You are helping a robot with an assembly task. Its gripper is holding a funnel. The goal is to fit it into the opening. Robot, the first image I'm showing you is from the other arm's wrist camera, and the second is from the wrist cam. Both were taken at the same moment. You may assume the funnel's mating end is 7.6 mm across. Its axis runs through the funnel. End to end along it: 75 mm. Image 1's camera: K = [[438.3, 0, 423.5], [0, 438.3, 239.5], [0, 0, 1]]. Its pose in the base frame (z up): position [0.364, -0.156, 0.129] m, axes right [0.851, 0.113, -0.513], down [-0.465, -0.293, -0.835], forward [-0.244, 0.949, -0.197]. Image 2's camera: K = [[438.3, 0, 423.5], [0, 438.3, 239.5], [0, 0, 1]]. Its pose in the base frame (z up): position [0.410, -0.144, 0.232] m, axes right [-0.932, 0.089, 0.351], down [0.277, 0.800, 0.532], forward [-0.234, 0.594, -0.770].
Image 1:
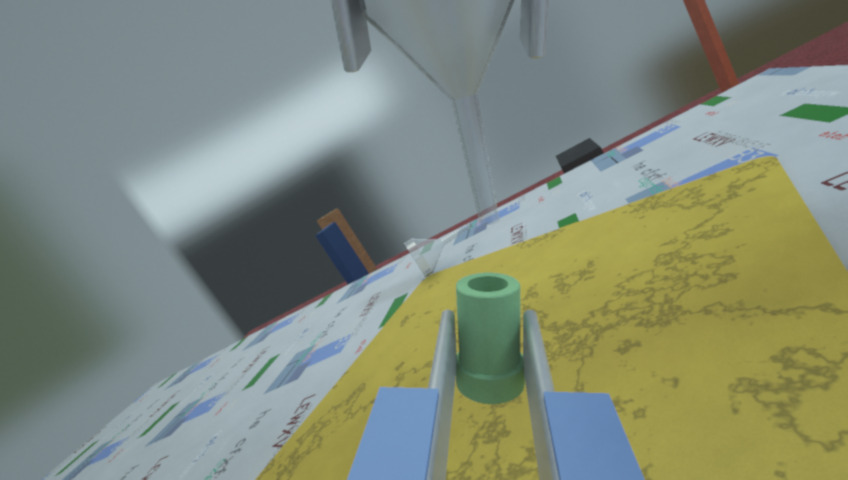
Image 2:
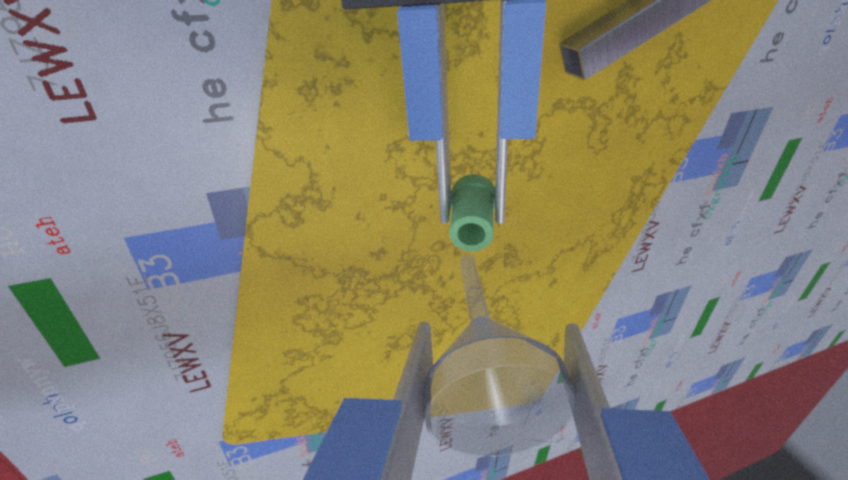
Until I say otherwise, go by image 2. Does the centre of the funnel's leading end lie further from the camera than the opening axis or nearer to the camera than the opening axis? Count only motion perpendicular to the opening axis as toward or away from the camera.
Nearer
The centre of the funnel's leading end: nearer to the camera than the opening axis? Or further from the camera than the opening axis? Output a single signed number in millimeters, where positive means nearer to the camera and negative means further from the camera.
2
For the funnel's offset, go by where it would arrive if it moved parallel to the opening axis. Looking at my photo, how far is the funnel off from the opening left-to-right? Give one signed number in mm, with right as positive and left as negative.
-1 mm
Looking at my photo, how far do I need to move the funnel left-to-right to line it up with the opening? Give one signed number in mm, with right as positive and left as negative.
+1 mm
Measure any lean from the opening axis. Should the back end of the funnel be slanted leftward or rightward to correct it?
It should be slanted leftward.
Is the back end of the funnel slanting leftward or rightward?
It slants rightward.
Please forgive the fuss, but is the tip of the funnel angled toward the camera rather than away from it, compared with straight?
No
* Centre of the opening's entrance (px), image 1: (487, 283)
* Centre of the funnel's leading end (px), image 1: (489, 221)
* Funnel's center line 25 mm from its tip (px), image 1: (473, 141)
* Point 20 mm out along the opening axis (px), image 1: (486, 224)
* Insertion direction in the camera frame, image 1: [0.06, 0.96, 0.29]
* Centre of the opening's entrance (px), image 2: (471, 234)
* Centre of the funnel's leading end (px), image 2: (467, 260)
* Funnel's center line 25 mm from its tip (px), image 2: (475, 299)
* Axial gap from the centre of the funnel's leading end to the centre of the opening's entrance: 21 mm
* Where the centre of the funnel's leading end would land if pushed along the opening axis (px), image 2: (468, 231)
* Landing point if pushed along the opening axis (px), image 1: (491, 285)
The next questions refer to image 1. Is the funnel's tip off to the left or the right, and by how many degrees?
The right, 10°
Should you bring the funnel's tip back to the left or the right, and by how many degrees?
The left, 10°
